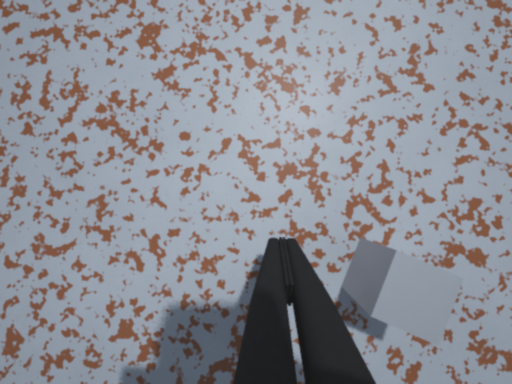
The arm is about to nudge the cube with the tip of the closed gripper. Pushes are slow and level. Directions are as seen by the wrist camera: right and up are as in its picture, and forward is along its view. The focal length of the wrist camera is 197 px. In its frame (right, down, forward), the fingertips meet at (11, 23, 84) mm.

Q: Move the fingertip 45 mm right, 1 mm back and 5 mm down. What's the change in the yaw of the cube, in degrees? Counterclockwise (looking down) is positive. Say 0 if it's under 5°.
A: -15
